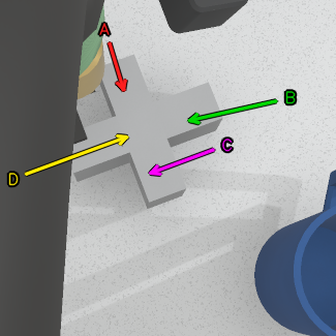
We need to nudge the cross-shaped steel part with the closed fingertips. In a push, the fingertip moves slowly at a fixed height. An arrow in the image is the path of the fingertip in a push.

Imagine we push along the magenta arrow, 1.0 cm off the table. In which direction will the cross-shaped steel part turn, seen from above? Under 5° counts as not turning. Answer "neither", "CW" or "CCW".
CW
